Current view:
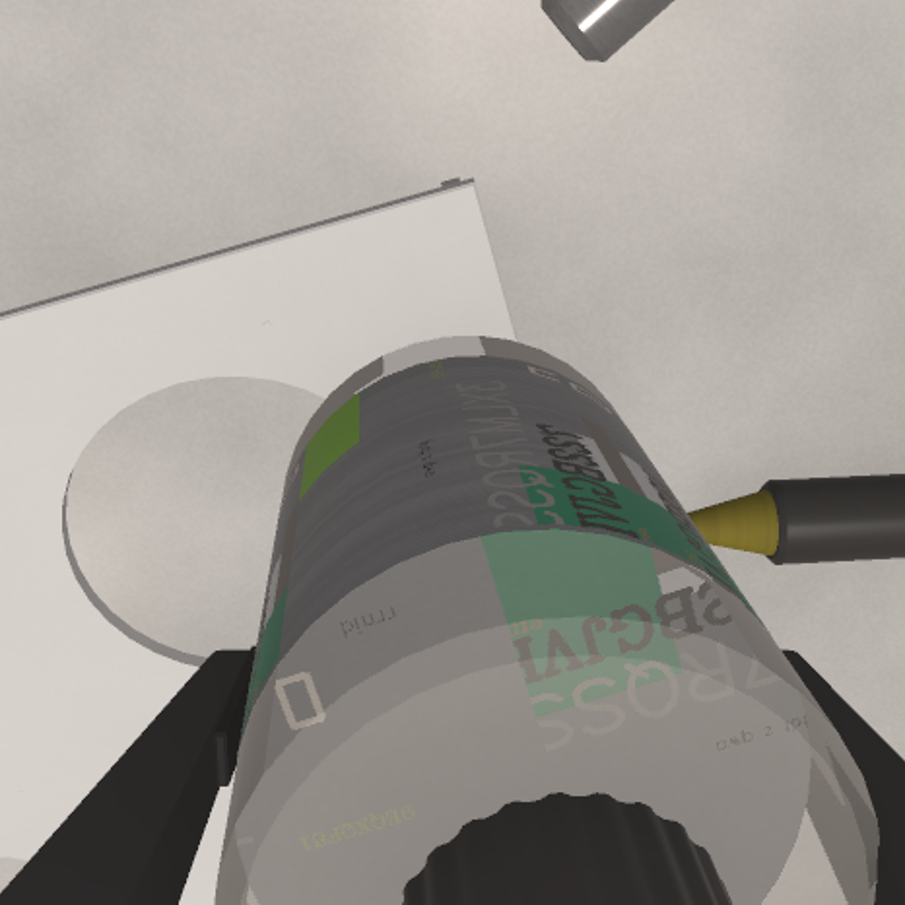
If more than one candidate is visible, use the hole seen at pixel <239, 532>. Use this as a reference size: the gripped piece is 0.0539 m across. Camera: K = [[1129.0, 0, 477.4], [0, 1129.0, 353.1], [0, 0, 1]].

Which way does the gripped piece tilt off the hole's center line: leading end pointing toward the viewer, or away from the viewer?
Away
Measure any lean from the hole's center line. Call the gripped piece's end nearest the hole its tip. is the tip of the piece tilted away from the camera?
yes
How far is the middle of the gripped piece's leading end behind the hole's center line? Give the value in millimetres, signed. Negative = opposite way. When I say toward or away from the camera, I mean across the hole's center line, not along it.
-12.3
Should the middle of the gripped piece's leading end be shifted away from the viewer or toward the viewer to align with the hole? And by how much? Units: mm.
12.3 mm away
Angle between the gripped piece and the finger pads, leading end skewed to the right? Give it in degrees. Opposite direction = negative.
-6
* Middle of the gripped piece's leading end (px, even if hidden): [463, 504]
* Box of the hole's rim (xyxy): [61, 377, 410, 671]
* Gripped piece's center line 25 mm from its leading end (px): [480, 580]
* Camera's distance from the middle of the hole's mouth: 18.8 cm
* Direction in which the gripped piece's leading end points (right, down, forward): [-0.10, -0.27, 0.96]
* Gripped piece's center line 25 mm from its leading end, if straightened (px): [478, 603]
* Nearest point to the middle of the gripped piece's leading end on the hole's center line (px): [232, 571]
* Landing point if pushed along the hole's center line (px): [458, 469]
